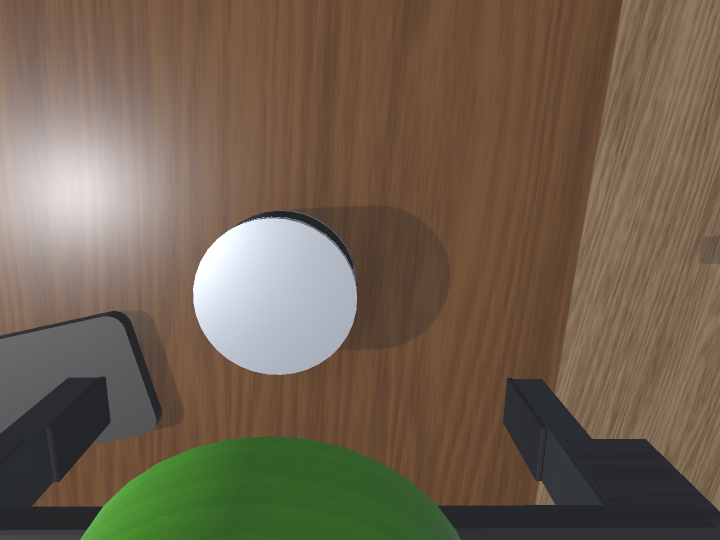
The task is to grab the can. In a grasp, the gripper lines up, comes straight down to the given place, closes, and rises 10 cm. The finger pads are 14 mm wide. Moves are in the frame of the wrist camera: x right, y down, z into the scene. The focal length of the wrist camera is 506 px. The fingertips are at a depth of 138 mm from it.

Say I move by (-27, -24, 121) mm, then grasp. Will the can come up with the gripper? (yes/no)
no

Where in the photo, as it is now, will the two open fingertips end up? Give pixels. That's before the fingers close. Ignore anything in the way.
(174, 290) and (385, 292)

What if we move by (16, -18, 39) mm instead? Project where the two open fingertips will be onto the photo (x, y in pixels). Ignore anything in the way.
(210, 318) and (519, 320)

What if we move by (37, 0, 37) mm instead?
(268, 371) and (579, 373)

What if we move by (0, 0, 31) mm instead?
(153, 375) and (477, 376)

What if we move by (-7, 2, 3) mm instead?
(87, 404) and (475, 405)

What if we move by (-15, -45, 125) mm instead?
(200, 251) and (407, 253)

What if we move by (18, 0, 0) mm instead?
(174, 399) and (568, 400)

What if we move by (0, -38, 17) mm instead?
(136, 258) and (488, 262)

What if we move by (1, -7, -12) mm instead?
(90, 383) and (523, 385)
